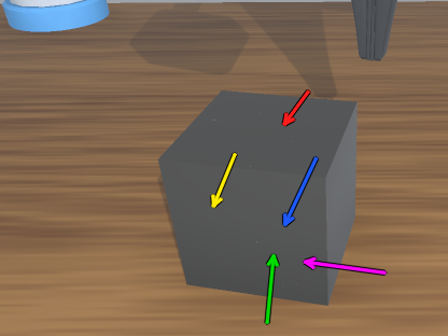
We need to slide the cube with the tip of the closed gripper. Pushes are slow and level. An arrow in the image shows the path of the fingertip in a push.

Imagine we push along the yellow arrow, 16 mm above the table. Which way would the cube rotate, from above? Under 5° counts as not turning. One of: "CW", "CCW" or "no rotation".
CCW

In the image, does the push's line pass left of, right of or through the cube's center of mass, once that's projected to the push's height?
Left of it

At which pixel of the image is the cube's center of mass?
[272, 192]

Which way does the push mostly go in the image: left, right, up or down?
down
